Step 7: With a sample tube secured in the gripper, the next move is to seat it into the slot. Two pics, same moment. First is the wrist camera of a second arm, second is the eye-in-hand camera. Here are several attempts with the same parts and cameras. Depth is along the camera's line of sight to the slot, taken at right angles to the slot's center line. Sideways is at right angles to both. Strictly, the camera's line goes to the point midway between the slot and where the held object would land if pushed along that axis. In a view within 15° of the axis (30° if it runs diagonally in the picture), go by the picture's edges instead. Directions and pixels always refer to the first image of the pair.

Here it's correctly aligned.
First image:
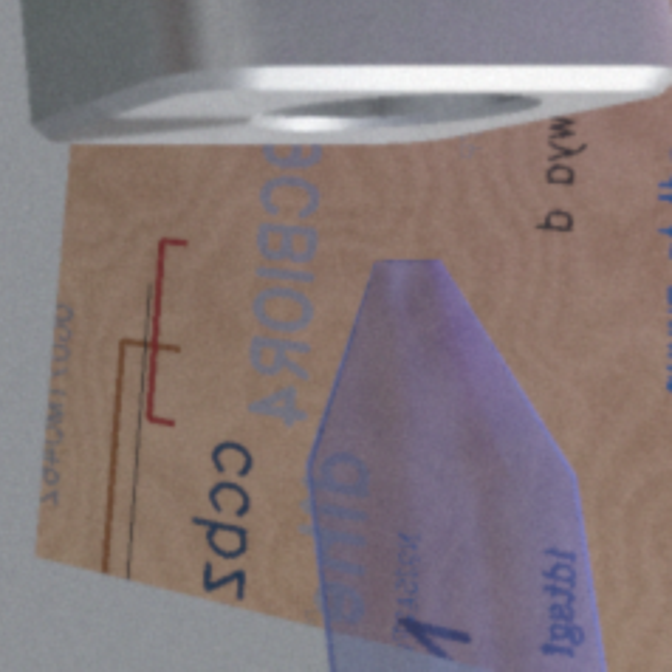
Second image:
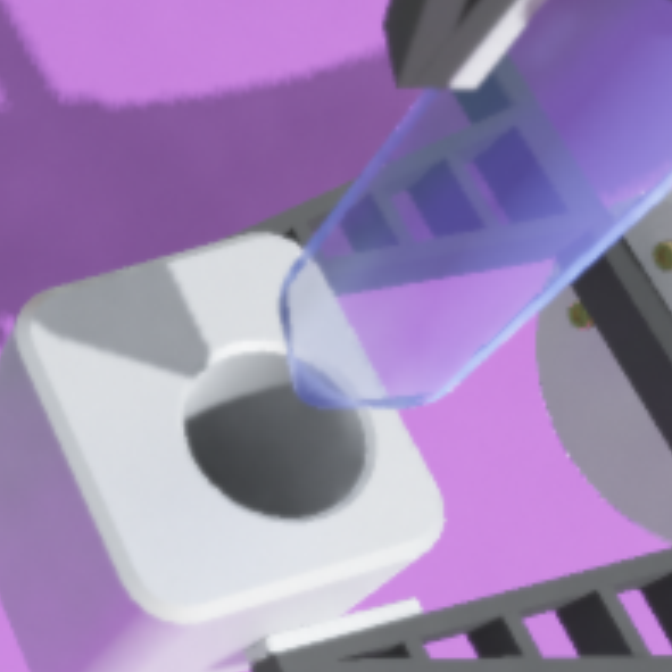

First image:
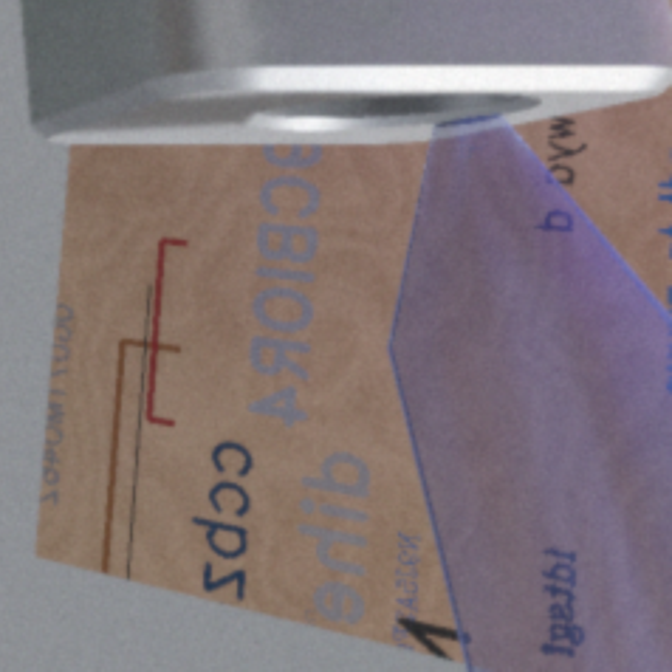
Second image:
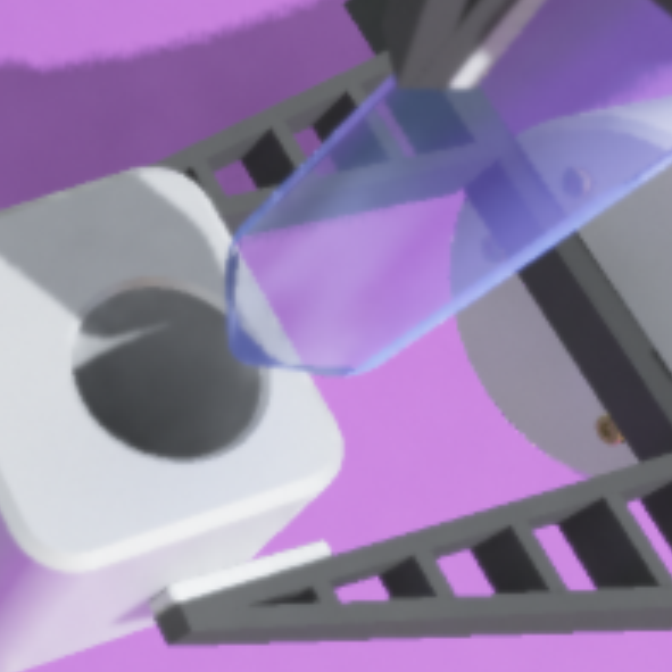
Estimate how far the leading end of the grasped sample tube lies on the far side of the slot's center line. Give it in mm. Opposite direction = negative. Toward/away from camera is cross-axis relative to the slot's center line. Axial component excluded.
-7.7
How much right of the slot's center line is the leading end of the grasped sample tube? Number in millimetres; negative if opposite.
6.3
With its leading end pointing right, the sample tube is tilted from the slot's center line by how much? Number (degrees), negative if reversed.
-5.9
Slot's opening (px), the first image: [387, 112]

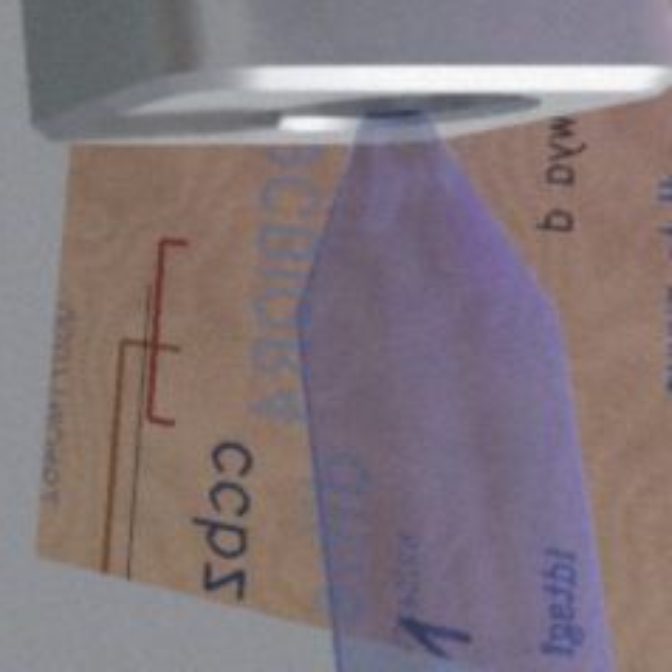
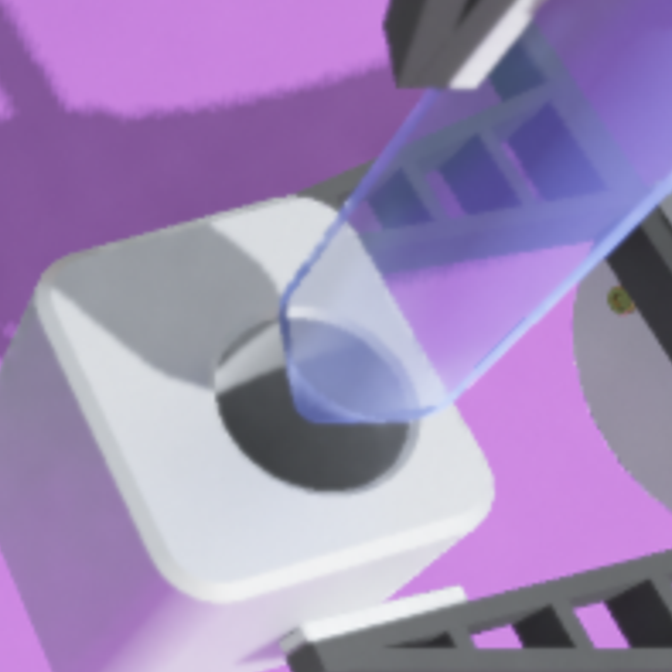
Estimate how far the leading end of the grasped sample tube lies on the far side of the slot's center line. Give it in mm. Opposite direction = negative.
0.3
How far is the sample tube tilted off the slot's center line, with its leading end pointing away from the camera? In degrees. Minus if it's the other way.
0.2
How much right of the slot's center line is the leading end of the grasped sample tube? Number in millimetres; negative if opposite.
0.5
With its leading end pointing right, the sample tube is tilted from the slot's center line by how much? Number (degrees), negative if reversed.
-0.1
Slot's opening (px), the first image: [387, 112]

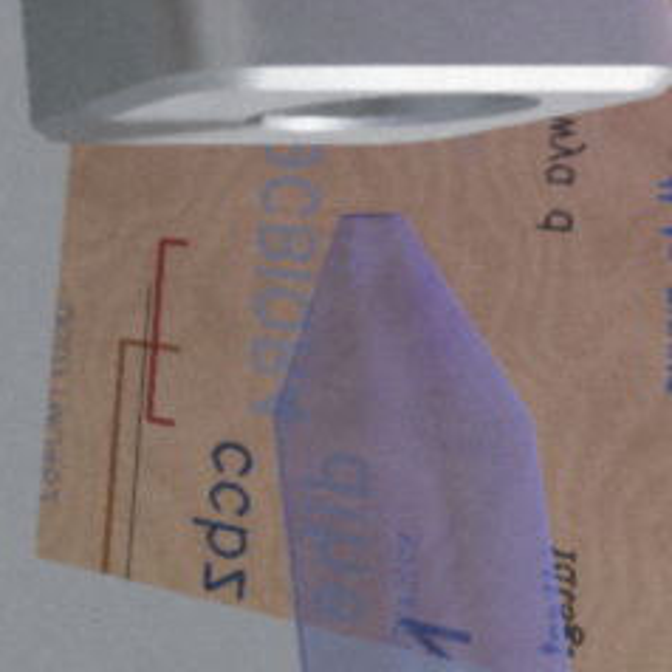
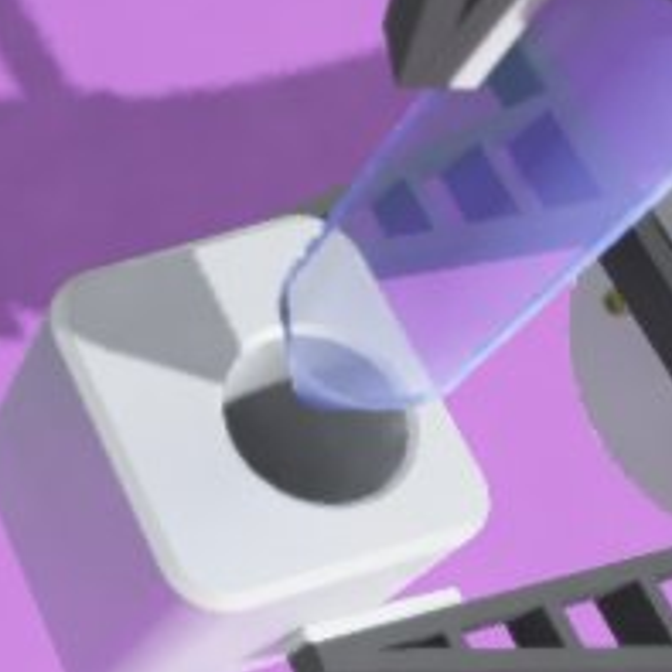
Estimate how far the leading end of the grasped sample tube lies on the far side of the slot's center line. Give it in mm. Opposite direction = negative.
2.6
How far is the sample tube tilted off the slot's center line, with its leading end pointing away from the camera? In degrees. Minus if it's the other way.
0.0
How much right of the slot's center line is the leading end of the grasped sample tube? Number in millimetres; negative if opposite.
-2.5
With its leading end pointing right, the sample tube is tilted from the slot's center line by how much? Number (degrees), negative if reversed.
0.0
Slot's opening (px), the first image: [387, 112]

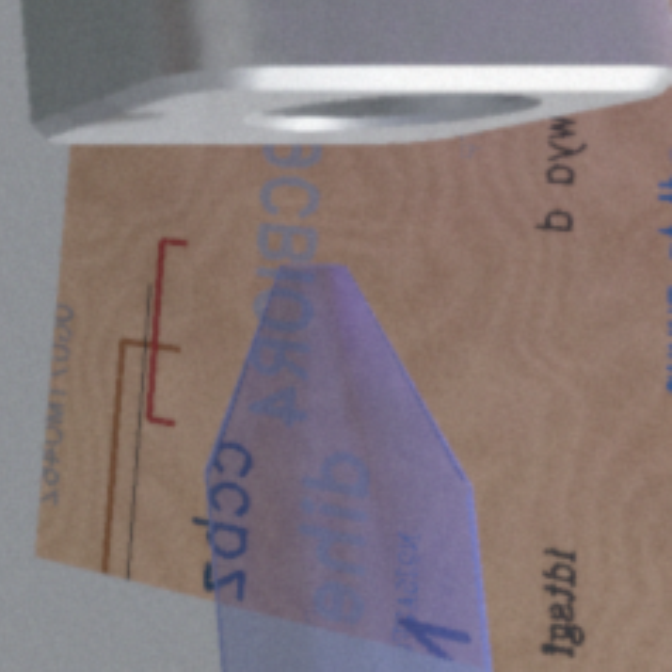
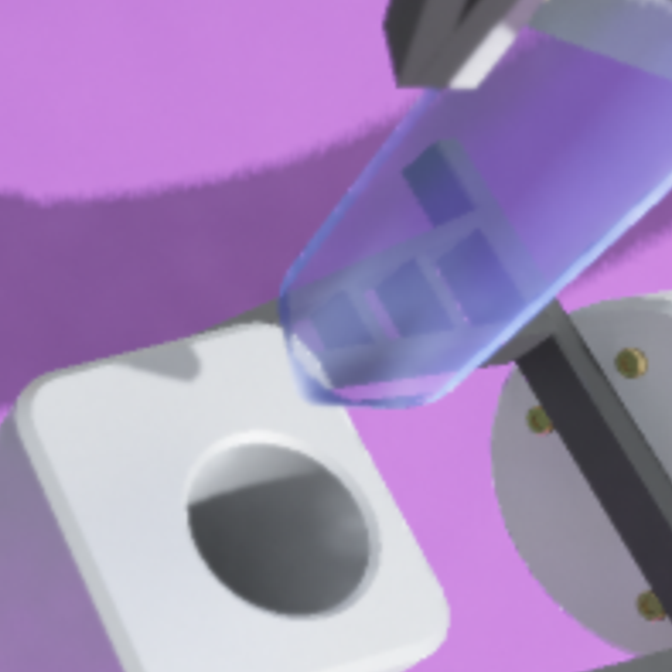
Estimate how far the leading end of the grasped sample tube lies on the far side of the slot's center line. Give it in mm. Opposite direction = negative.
-9.1
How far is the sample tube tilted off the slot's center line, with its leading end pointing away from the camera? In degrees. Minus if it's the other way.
-5.1
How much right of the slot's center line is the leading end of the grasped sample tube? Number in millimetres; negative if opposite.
-7.8
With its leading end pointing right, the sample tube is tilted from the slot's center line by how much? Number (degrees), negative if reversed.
1.4
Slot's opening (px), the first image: [387, 112]

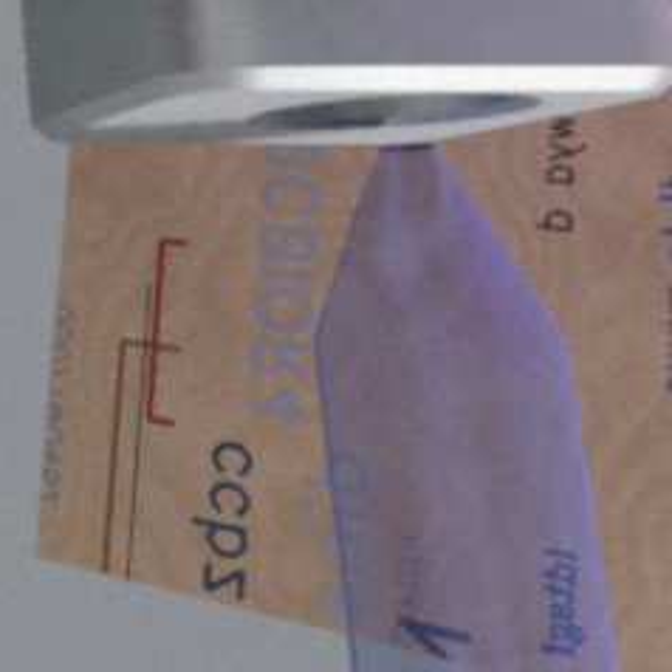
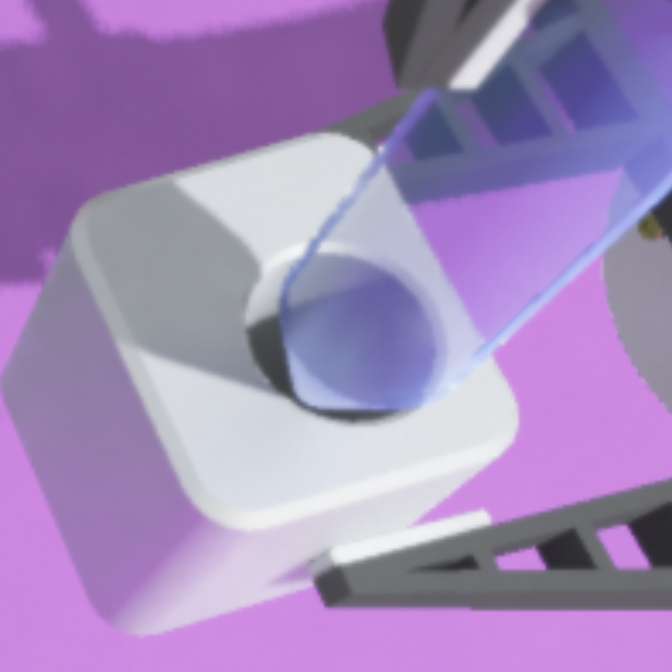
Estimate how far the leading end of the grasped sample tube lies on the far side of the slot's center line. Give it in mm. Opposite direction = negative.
9.9
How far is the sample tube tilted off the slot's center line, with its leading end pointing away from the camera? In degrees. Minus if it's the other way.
1.6
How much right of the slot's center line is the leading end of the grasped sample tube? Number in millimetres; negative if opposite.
1.3
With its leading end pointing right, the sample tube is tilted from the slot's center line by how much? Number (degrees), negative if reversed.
-0.1
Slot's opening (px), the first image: [387, 112]
